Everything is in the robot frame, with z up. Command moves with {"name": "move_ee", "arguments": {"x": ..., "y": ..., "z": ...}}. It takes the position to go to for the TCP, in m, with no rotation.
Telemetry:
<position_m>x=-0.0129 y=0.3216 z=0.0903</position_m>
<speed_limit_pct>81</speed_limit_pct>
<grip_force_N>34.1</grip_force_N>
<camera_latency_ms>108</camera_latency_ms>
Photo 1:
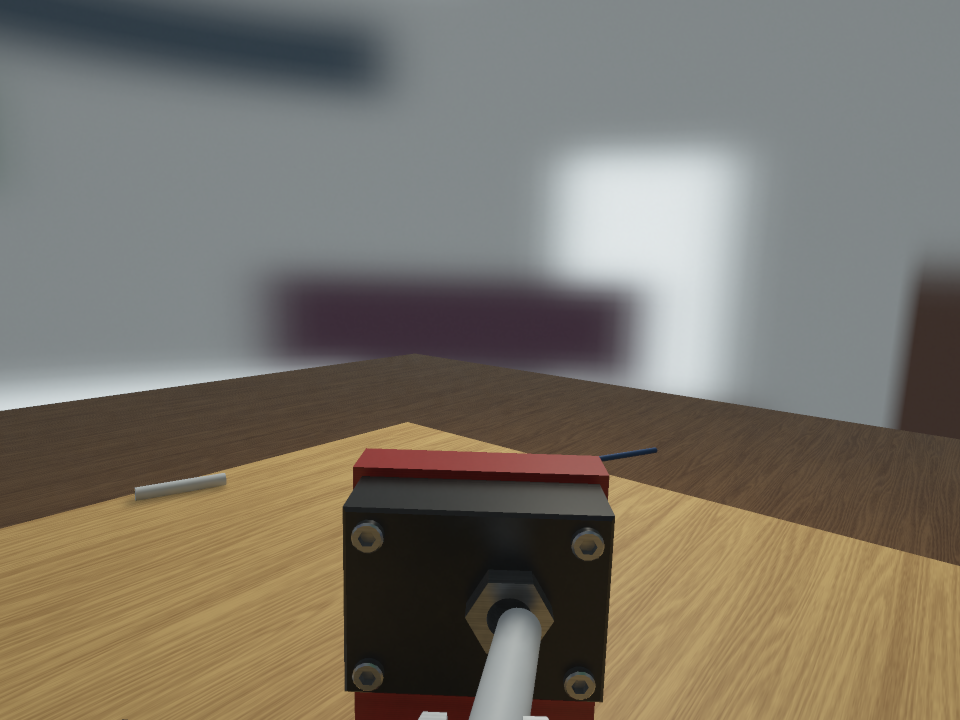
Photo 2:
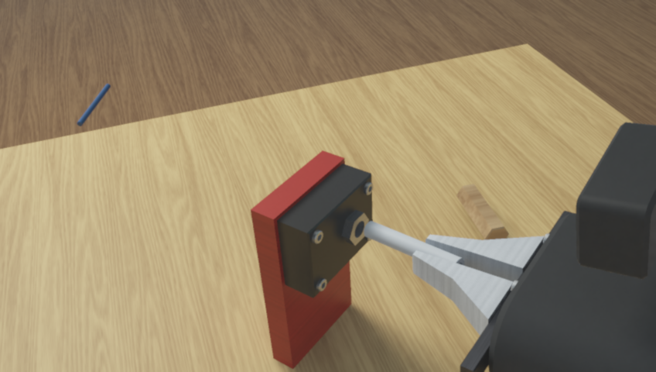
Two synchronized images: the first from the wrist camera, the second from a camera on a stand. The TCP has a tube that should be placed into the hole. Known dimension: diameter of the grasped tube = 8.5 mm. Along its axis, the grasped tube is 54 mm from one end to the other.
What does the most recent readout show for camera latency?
108 ms
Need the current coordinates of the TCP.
x=-0.0129 y=0.3216 z=0.0903
